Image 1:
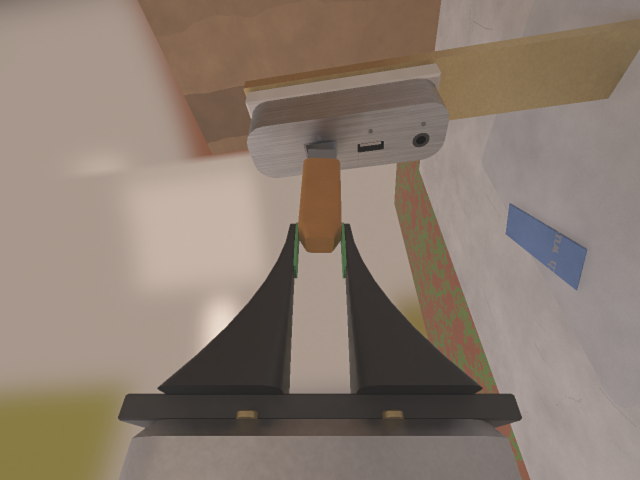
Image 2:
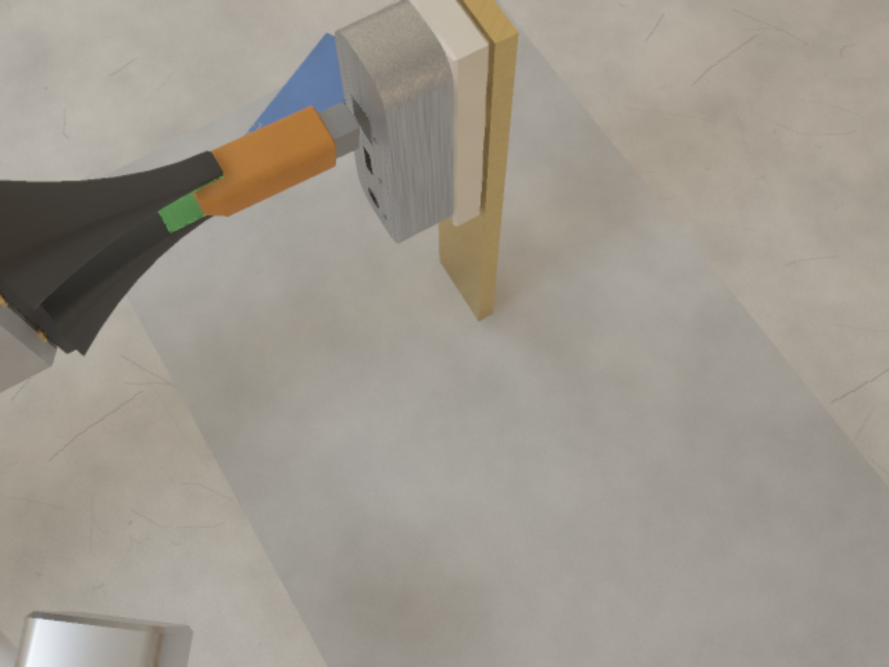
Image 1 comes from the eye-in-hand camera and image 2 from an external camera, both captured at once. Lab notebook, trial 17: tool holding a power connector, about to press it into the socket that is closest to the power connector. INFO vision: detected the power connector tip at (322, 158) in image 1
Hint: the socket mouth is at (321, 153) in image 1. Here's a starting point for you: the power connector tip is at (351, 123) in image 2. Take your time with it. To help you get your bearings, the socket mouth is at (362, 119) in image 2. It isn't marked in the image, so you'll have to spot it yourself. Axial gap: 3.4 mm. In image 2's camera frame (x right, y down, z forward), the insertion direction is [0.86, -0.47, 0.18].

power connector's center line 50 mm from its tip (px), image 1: (319, 244)
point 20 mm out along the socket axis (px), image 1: (323, 182)
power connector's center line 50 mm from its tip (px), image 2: (196, 194)
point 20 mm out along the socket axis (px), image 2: (302, 148)
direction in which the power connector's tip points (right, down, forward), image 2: [0.86, -0.45, 0.23]
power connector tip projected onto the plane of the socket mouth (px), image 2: (361, 118)
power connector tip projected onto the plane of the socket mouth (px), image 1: (321, 153)

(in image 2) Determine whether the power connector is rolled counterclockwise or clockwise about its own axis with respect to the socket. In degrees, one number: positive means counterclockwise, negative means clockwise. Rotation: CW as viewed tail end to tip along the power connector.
-8

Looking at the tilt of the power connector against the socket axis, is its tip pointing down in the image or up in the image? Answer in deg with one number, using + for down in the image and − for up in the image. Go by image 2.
1

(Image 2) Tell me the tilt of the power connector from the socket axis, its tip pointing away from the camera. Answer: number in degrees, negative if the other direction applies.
2

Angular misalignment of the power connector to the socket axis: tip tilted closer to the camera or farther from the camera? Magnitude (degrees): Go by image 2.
farther, 2 degrees

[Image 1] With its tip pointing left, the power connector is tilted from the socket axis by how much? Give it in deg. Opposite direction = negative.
-3

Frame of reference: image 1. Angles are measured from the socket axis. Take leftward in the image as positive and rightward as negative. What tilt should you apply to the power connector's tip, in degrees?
3°
